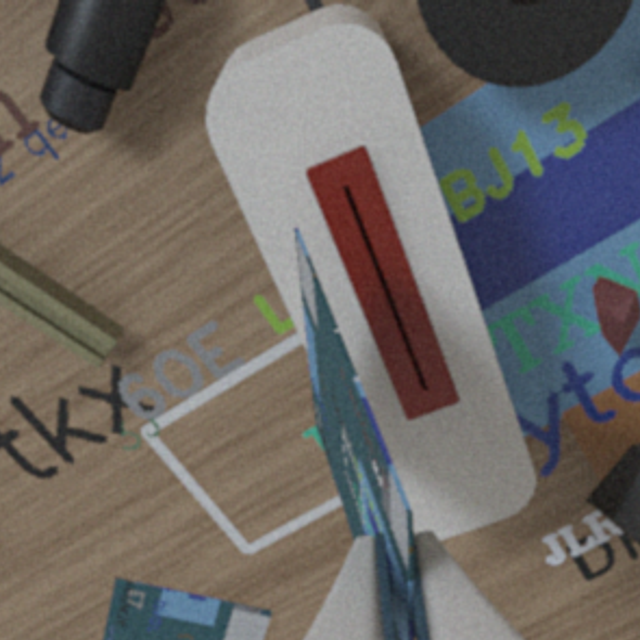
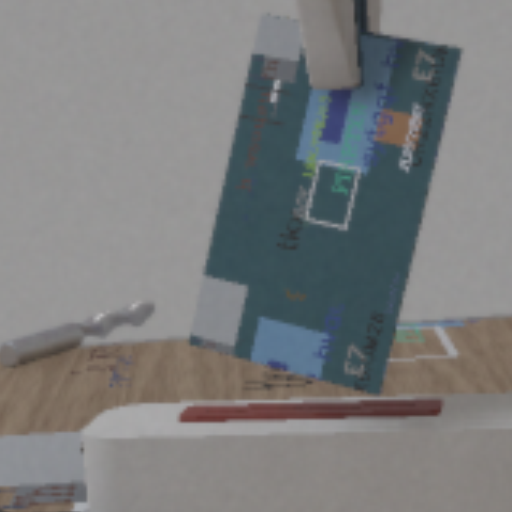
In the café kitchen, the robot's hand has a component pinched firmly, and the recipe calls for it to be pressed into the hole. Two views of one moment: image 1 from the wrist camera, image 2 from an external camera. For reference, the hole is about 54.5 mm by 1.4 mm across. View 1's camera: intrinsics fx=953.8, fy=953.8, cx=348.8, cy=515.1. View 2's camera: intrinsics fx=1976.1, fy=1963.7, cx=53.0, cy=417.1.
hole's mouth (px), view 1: (388, 295)
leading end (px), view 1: (307, 334)
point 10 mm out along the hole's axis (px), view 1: (390, 310)
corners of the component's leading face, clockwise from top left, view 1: (294, 233), (298, 232), (318, 419), (314, 420)
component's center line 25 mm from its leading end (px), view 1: (331, 401)
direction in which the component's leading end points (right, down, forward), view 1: [-0.23, -0.69, 0.68]
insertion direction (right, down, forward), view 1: [-0.03, -0.55, 0.83]
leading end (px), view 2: (281, 369)
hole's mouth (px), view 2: (309, 407)
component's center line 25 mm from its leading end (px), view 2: (303, 272)
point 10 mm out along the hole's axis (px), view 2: (307, 370)
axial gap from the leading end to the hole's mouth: 14.2 mm
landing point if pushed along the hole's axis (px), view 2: (284, 424)
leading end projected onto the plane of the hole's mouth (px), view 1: (308, 311)
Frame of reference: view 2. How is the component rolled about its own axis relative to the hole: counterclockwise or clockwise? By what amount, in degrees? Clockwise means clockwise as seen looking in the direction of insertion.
17° clockwise
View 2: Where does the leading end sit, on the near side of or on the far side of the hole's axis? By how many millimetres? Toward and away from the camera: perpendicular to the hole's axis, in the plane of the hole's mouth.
18.5 mm to the near side
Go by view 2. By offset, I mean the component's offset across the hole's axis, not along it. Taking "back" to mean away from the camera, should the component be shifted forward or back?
back
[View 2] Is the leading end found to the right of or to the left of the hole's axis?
left
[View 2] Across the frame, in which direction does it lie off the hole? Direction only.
left
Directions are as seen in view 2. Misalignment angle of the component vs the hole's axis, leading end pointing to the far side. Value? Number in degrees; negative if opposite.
-4
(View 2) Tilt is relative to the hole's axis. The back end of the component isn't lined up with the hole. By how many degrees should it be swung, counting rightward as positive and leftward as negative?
-16°
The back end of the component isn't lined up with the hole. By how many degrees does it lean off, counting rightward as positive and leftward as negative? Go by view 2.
+16°
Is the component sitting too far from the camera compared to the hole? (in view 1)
Yes
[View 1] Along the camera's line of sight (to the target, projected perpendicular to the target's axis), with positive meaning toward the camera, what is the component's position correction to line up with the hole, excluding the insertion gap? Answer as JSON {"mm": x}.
{"mm": 2.6}
